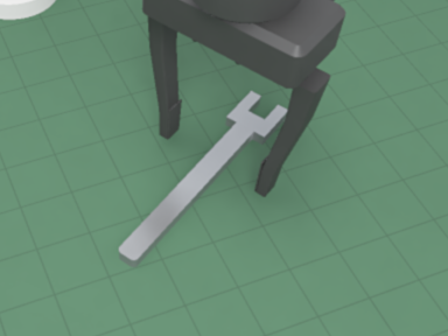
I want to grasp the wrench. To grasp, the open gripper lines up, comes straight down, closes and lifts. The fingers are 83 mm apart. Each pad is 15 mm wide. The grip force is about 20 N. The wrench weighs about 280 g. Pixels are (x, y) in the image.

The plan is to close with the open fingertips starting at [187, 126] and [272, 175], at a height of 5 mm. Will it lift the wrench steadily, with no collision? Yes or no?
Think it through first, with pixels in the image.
Way in: clear.
The fingers overlap it by 4 mm from their tips.
Width at the pads: 16 mm
Once gripped, the pads press on it head-on.
Weight: about 280 g
Center of mass: [209, 169], 26 mm horizontally from the middle of where it's gripped
The pads can hold that.
Answer: Yes
